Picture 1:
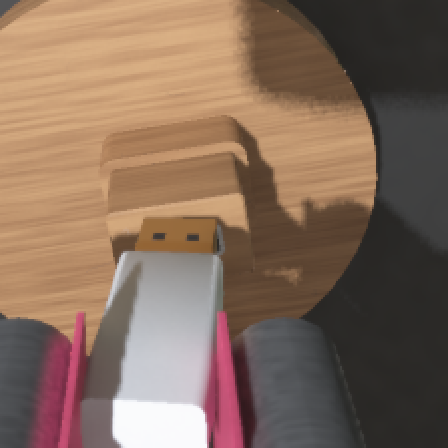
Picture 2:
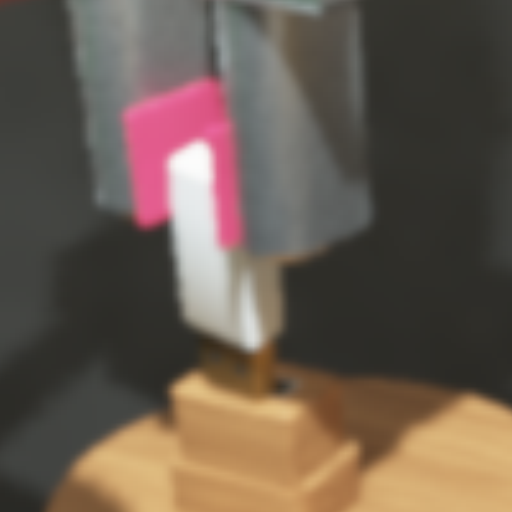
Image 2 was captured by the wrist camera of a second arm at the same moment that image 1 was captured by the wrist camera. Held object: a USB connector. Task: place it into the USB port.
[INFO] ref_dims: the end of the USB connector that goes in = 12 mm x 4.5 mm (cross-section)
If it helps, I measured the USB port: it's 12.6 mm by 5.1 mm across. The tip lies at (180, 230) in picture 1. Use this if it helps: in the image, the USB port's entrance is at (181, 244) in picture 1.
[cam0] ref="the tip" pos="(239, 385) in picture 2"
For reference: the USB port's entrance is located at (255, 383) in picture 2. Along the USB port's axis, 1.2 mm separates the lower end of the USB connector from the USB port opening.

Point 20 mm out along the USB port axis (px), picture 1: (187, 340)
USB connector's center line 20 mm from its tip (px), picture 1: (165, 309)
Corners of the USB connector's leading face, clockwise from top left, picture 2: (202, 379), (220, 366), (277, 392), (259, 406)
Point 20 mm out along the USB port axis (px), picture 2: (243, 269)
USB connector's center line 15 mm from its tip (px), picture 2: (232, 308)
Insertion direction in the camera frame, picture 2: [0.08, 0.87, 0.48]
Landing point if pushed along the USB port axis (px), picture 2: (240, 392)
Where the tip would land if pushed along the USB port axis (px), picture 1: (180, 225)

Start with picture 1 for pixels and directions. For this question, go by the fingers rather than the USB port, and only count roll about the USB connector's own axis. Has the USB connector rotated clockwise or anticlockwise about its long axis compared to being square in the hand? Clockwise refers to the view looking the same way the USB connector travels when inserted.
Anticlockwise

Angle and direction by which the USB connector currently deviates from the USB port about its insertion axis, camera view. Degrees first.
6.7° clockwise

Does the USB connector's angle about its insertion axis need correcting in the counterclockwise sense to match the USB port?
Yes.

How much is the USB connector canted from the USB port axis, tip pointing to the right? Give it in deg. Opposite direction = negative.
7.9

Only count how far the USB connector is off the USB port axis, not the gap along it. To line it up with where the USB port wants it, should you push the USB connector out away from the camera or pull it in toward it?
Push out

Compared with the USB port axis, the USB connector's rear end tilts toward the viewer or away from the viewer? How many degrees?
7.0 degrees toward

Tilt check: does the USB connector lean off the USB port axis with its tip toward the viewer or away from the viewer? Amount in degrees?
7.0 degrees away

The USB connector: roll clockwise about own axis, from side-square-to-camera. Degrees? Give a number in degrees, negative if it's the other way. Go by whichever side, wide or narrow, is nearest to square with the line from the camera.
-12.5
